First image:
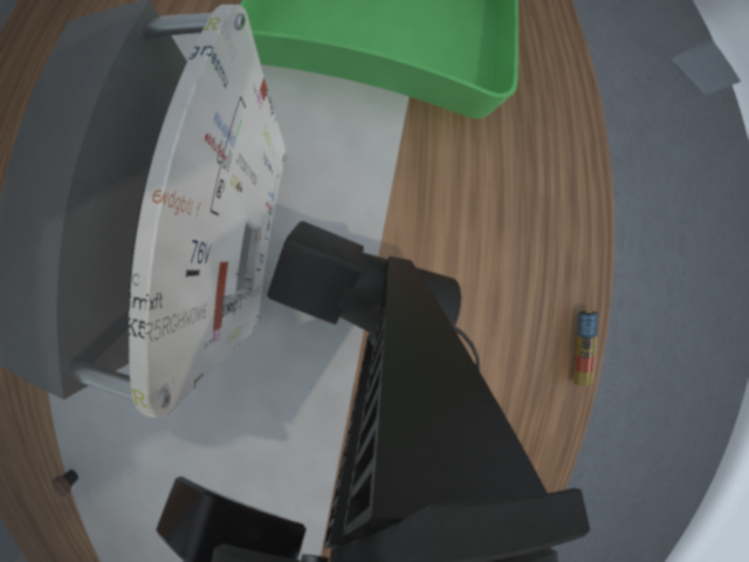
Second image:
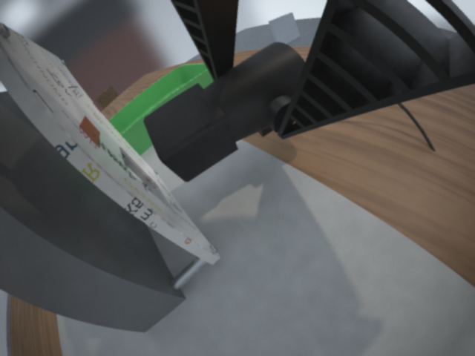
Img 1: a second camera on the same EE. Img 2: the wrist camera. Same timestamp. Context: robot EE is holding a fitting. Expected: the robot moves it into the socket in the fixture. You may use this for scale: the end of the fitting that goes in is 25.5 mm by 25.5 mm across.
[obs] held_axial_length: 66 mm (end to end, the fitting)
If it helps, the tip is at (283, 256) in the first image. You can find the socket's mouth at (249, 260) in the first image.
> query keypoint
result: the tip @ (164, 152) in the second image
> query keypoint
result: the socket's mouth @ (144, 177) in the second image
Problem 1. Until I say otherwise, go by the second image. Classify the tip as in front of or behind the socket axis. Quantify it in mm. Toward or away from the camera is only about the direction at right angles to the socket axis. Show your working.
The second image: tip at (164, 152), socket at (144, 177)
The first image: tip at (283, 256), socket at (249, 260)
Let g be the gap along the axis, d the offset away from the second image's camera, and s the offset downward in the second image
s ≈ -1.8 mm
In the second image it looks 13.5 mm out along the axis: 0.99 g + 0.13 d = 13.5
In the first image it looks -3.0 mm across the axis (down is positive): -0.9 d + 0.43 s = -3.0
Solving: g = 13.3 mm, d = 2.5 mm
=> 2.5 mm behind

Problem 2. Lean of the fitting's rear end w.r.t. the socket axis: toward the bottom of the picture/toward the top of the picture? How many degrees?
7° down

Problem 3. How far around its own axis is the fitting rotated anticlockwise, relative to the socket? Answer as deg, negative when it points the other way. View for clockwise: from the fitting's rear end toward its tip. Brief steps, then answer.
Across its tip, its midline runs from (155, 133) to (174, 173)
Matched to the socket, that would run from (161, 140) to (168, 166)
So it's rolled about 24° anticlockwise
=> 24

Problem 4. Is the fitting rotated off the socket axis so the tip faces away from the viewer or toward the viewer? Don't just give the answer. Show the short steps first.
Tip at (164, 152)
50 mm back along its center line: (261, 91)
If it were straight, that would be at (246, 85)
The difference has a component of 11.2 px toward the viewer
At about 1.13 px/mm, that's 11.2 / 1.13 = 9.9 mm
Its rear end leans asin(9.9 / 50) = 11° that way, so its tip points away from the viewer
=> Away

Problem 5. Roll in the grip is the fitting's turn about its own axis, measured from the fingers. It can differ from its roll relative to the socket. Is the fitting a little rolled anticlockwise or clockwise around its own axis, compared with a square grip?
Clockwise
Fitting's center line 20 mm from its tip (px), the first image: (332, 276)
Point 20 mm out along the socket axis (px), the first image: (299, 267)
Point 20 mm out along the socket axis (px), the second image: (179, 144)
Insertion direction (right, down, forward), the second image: [-0.70, 0.68, -0.20]
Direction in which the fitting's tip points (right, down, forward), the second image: [-0.83, 0.55, -0.06]
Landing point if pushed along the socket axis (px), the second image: (141, 173)
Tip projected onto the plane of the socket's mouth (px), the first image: (250, 252)

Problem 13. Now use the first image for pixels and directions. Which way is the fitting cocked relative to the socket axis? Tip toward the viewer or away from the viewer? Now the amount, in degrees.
1° toward
